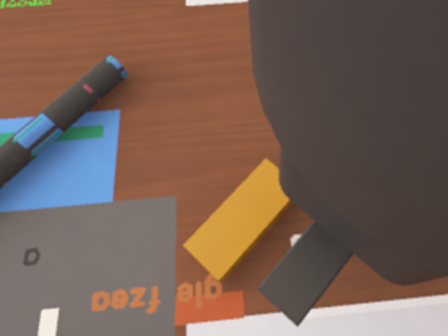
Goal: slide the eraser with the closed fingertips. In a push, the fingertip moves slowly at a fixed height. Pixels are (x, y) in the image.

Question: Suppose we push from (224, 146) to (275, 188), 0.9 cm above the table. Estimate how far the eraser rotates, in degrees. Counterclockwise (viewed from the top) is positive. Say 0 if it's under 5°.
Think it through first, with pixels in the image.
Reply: In the image, it goes mostly right.
The center of mass is at (244, 218).
The push's line passes above the center of mass.
Pushing right, above the center of mass, turns it clockwise.
Answer: -27
